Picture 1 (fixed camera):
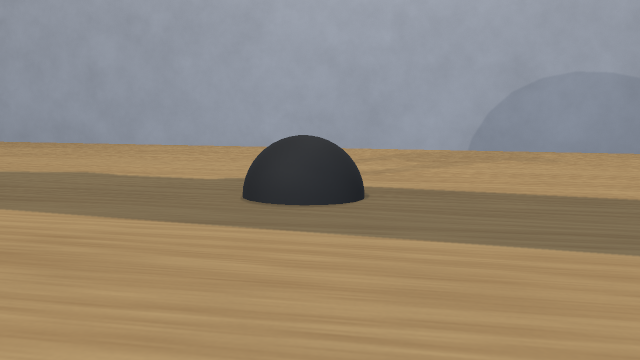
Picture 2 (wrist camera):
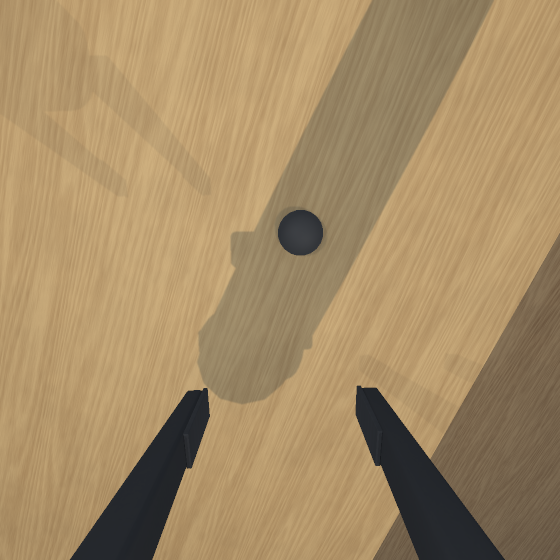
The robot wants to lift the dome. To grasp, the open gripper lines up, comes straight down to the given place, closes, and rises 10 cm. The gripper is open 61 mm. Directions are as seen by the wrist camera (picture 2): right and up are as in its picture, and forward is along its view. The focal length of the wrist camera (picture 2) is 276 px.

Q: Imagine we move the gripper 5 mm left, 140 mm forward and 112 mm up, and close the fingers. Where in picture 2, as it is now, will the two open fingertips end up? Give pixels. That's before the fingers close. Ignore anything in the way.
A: [242, 213] and [308, 212]

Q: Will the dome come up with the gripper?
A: No.

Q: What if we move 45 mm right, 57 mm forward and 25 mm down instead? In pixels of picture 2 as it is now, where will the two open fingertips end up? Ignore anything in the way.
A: [305, 402] and [403, 400]

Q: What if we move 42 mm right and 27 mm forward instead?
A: [305, 378] and [424, 376]

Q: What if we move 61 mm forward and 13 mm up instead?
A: [233, 339] and [329, 337]

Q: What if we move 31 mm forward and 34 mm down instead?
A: [224, 440] and [339, 438]

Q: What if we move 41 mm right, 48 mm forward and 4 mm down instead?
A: [300, 372] and [403, 371]

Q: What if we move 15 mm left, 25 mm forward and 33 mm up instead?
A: [191, 315] and [312, 313]

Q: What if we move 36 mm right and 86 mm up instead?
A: [295, 194] and [441, 192]
